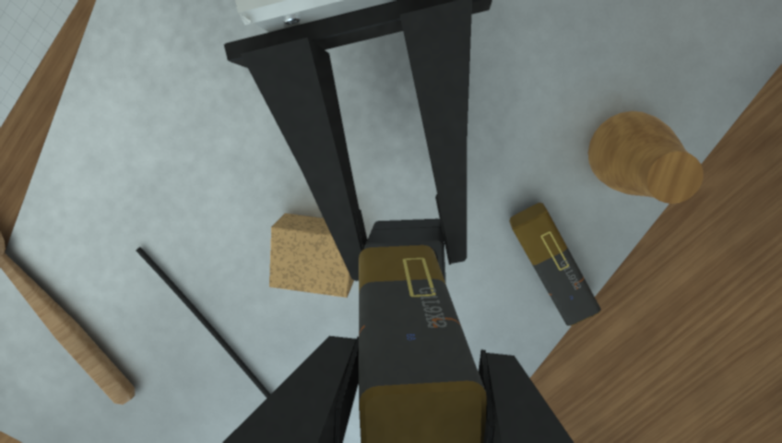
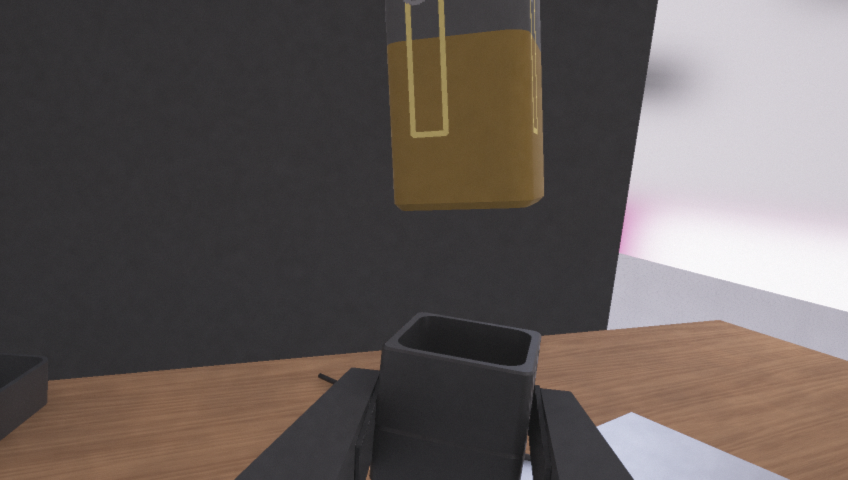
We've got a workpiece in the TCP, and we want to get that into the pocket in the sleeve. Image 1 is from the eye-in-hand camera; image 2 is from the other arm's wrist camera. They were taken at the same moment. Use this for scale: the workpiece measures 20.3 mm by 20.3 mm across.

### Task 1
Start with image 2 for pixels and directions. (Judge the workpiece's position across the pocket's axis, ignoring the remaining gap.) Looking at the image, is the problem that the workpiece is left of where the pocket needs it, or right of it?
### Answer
It's left of it.
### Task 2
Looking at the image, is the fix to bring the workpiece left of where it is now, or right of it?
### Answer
The fix is to bring it right.
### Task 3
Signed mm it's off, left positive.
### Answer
1.7 mm
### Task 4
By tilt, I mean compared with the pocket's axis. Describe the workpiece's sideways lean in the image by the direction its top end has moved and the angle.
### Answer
Left, 9°
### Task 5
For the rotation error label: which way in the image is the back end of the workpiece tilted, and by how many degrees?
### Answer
Left, 9°
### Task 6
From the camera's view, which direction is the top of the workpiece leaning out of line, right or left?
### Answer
Left
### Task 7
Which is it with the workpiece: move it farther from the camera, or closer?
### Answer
Move it farther from the camera, 9.9 mm.
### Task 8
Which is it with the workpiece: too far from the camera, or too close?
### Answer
Too close to the camera, 9.9 mm.
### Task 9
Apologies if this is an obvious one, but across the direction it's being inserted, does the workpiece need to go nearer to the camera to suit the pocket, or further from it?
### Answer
further
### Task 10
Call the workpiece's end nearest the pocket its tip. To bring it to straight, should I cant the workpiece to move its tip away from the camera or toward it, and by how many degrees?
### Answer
Tip away from the camera, 2°
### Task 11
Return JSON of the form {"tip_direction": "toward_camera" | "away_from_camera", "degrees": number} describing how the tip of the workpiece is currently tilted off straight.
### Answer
{"tip_direction": "toward_camera", "degrees": 2}
